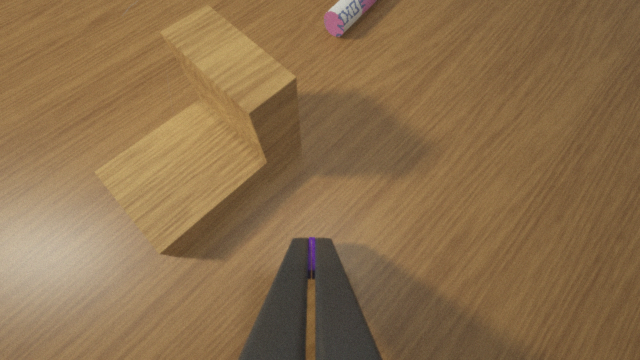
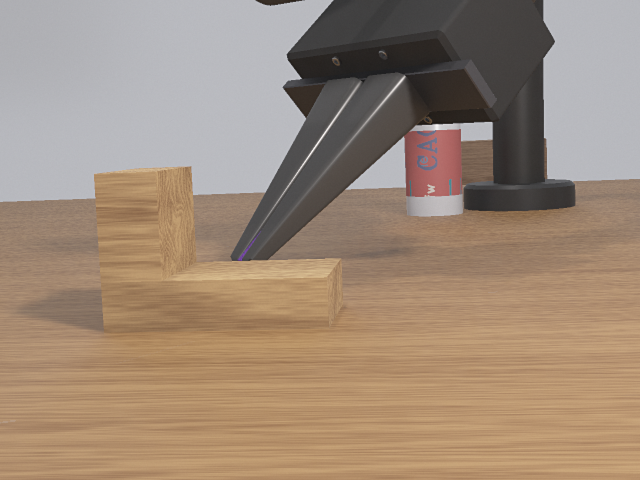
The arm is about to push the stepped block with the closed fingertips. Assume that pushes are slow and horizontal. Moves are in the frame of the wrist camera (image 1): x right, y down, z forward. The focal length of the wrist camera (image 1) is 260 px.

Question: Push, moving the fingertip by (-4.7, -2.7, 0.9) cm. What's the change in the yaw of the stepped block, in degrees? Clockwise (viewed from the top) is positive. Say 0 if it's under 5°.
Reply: 23

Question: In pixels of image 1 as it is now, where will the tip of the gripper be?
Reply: (212, 180)

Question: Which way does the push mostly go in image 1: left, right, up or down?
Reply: left

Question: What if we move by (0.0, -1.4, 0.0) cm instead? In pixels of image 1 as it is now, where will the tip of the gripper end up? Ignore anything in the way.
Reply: (311, 209)

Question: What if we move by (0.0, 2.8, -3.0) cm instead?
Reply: (309, 349)

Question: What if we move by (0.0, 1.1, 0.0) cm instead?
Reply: (311, 266)

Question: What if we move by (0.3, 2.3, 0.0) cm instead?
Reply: (318, 294)
